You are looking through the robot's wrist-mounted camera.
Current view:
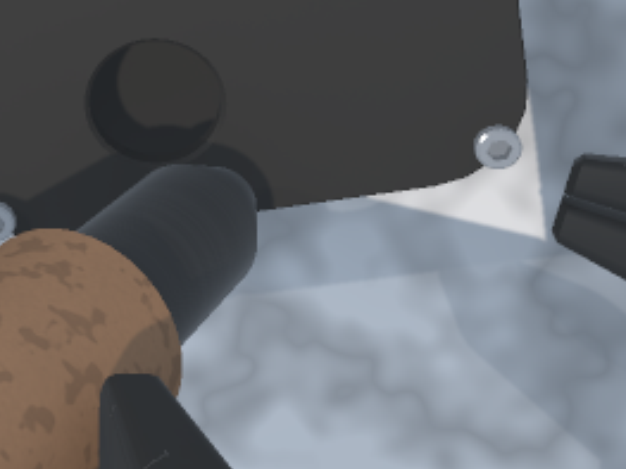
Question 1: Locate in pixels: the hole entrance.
(154, 104)
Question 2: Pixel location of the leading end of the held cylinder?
(221, 201)
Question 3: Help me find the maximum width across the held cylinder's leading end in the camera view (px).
74 px
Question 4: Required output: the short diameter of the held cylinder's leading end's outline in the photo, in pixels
62 px
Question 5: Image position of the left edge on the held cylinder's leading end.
(187, 197)
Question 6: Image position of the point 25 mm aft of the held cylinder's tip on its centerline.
(153, 263)
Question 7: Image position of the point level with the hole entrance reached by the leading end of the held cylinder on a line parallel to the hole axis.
(219, 180)
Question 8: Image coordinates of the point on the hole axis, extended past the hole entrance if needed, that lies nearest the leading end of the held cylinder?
(154, 123)
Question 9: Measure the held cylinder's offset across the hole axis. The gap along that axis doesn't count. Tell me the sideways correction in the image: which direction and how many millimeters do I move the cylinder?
Left, 9.2 mm
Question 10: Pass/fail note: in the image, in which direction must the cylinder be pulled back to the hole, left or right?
Left
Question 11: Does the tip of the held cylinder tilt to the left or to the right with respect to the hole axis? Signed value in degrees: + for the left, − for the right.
-24
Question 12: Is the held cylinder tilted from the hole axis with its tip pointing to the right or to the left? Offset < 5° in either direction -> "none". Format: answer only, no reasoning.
Right
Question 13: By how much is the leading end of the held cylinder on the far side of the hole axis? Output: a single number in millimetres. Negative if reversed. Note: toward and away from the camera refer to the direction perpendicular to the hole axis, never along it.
13.3
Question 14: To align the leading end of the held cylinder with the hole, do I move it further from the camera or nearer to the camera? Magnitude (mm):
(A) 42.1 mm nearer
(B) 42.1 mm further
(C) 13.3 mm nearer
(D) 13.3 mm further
C
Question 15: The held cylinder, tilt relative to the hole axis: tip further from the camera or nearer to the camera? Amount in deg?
Further, 5°
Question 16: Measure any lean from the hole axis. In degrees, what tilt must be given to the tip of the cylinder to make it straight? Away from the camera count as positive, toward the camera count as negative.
-5°
